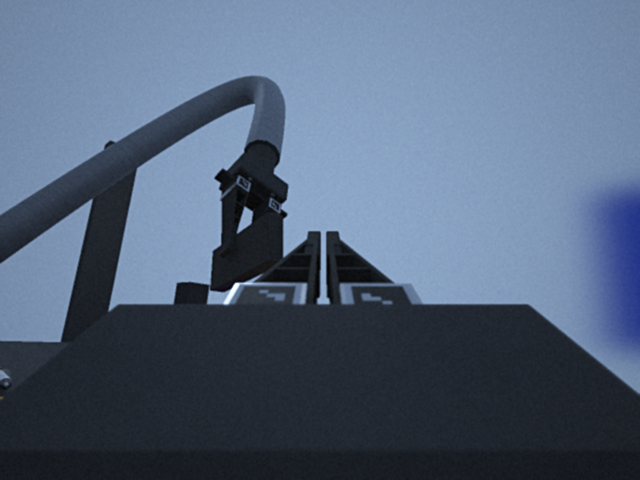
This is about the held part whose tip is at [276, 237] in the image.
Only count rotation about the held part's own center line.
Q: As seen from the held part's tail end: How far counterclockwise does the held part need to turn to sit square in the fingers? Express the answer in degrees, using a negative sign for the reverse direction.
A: 18
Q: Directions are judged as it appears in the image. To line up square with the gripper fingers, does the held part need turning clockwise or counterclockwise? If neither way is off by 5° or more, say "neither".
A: clockwise
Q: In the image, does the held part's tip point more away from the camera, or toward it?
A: toward
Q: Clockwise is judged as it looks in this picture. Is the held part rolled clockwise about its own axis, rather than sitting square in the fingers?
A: no
